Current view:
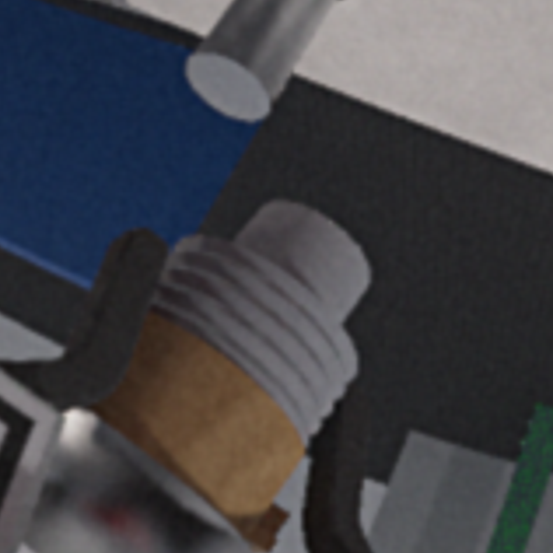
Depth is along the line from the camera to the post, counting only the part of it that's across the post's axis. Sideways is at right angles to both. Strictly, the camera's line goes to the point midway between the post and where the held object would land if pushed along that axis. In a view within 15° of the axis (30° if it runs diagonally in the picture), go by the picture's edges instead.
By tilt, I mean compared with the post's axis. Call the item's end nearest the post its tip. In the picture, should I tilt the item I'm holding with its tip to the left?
Yes

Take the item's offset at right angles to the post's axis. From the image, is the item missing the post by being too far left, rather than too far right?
No

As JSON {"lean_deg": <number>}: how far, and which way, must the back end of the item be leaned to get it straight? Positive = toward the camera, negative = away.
{"lean_deg": -4}

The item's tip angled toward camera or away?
away

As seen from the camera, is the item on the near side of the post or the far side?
far

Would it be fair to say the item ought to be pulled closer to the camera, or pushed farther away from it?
pulled
